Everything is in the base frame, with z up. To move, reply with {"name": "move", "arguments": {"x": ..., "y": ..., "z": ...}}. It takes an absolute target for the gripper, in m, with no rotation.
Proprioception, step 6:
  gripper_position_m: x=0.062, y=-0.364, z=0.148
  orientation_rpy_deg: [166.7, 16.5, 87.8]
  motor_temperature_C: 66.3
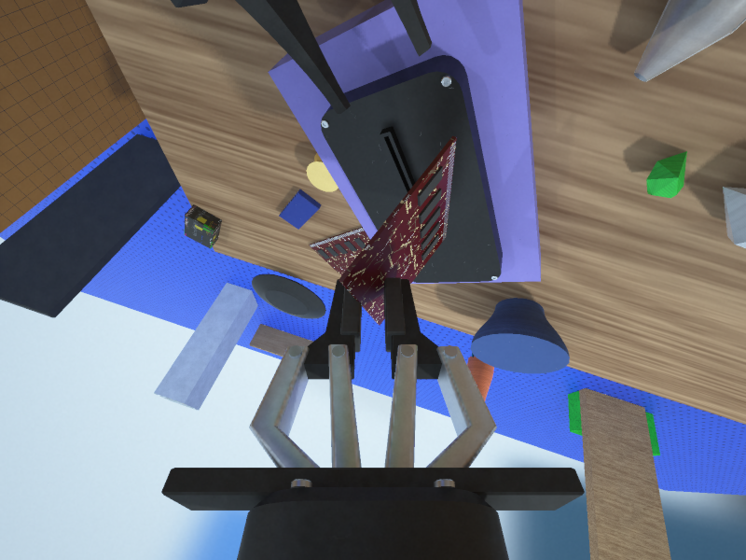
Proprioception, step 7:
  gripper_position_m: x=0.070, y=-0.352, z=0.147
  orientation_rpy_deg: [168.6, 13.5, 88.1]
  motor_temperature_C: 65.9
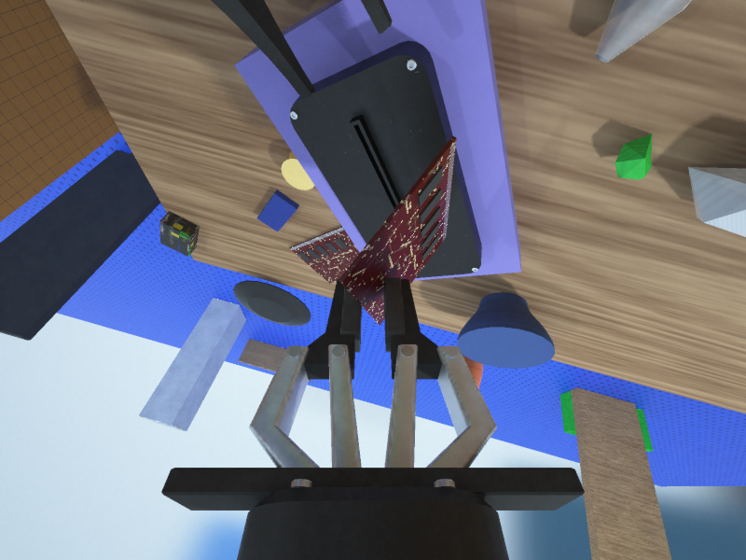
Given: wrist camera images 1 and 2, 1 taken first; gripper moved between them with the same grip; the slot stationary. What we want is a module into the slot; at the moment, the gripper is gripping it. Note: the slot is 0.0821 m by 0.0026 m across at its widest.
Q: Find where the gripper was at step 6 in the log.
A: x=0.062, y=-0.364, z=0.148
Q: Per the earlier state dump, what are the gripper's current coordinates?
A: x=0.070, y=-0.352, z=0.147
